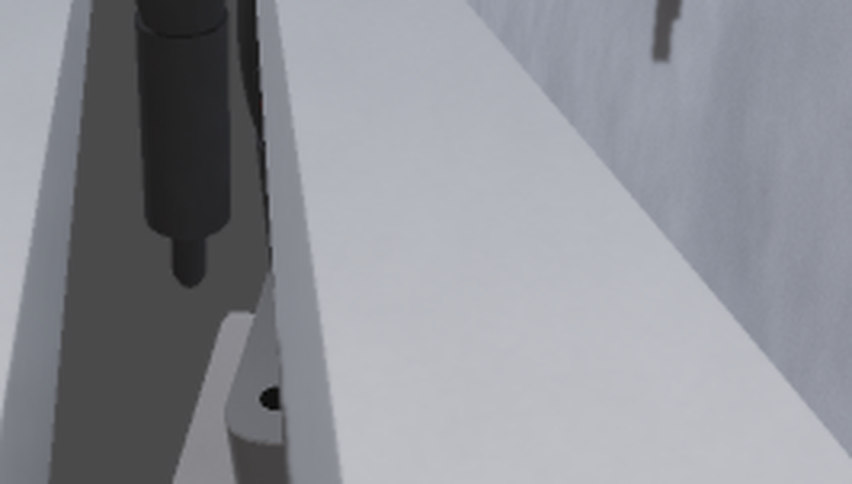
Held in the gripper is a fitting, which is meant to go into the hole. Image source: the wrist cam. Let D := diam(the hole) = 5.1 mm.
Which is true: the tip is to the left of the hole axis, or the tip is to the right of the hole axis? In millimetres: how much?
Left, 10.0 mm
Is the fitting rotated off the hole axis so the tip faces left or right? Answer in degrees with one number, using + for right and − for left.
-5
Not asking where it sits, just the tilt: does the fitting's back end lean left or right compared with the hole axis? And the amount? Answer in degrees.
Right, 5°
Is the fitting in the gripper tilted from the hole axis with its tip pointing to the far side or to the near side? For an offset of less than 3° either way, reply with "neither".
neither
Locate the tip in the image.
(189, 281)
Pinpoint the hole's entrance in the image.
(276, 398)
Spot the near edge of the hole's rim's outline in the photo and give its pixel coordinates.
(278, 409)
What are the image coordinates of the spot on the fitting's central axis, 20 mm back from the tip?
(186, 166)
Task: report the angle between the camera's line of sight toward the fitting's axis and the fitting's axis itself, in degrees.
50°
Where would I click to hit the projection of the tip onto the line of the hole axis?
(261, 274)
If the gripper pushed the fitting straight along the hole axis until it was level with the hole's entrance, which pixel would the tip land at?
(210, 404)
